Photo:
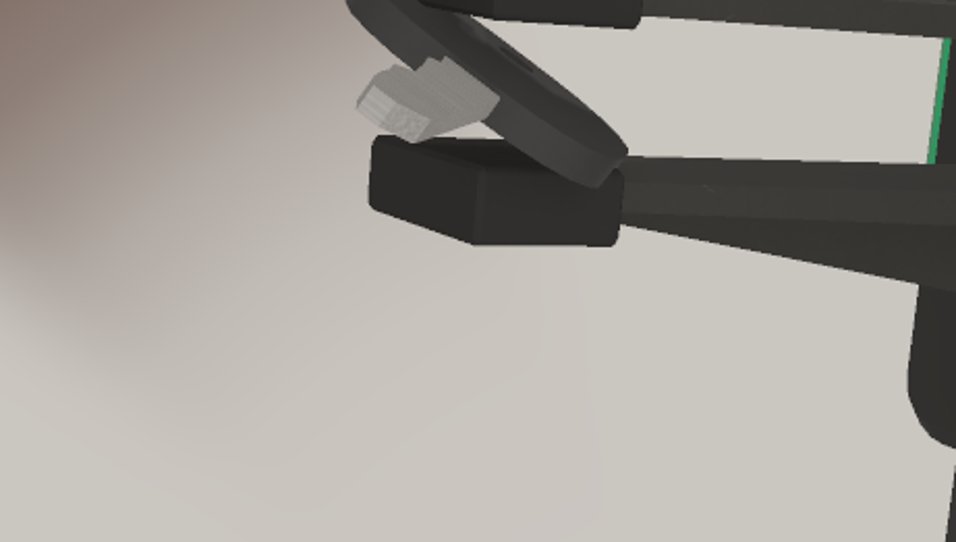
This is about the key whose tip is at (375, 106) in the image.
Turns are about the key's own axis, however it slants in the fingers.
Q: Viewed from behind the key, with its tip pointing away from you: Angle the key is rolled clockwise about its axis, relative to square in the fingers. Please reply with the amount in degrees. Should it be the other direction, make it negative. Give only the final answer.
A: -31
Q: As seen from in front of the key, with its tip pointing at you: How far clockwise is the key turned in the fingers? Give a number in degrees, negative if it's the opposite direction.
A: 31
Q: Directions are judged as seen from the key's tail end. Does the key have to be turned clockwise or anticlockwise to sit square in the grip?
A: clockwise
